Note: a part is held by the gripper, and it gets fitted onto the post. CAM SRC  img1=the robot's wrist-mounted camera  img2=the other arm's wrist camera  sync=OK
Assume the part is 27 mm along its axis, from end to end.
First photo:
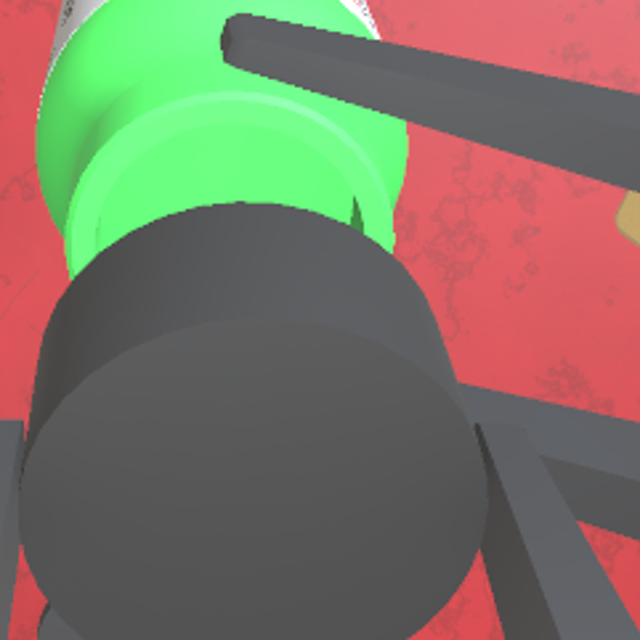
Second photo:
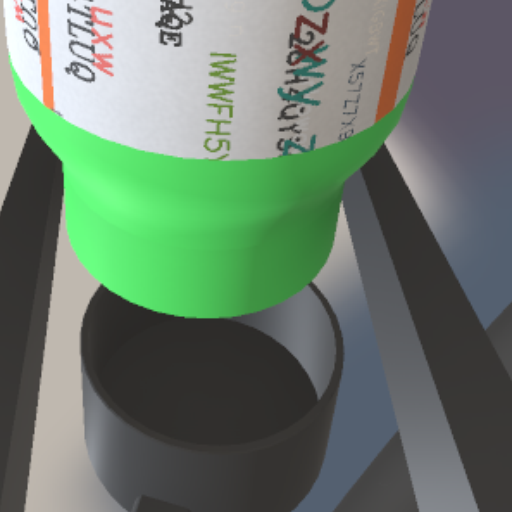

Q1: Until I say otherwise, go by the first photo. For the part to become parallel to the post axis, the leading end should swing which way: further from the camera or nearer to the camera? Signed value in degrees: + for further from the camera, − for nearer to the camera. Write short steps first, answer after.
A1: If it were straight, the part would be seen about 33° from end-on
It's seen about 33° from end-on
Its tail end leans 33 - 33 = 0°
Final answer: 0
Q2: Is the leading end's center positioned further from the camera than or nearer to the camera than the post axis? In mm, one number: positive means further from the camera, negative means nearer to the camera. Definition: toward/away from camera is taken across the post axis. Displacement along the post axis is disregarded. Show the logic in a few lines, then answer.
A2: The first photo: leading end at [240, 384], post at [229, 249]
The second photo: leading end at [211, 333], post at [200, 215]
Let g be the gap along the axis, d the offset away from the first photo's camera, and s the offset to the right in the first photo
s ≈ -0.1 mm
In the first photo it looks 16.5 mm out along the axis: 0.45 g + 0.89 d = 16.5
In the second photo it looks 21.7 mm out along the axis: 0.72 g + 0.22 d + 0.66 s = 21.7
Solving: g = 29.1 mm, d = 3.8 mm
Final answer: 3.8
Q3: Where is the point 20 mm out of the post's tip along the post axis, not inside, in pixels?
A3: [235, 321]
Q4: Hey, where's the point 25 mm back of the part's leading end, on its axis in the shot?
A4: [252, 510]
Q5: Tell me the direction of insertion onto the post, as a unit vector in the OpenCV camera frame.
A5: [-0.02, -0.51, 0.86]
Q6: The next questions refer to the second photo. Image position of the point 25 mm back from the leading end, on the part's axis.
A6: [205, 414]
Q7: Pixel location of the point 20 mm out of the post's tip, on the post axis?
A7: [195, 294]
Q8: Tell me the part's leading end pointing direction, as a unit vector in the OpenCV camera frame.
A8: [0.03, -0.83, -0.56]
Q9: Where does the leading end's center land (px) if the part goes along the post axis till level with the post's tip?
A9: [220, 221]
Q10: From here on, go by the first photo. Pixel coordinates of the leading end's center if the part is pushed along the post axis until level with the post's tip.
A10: [231, 273]
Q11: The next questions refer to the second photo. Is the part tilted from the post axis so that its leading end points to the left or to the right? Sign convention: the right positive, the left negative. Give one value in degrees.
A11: 0
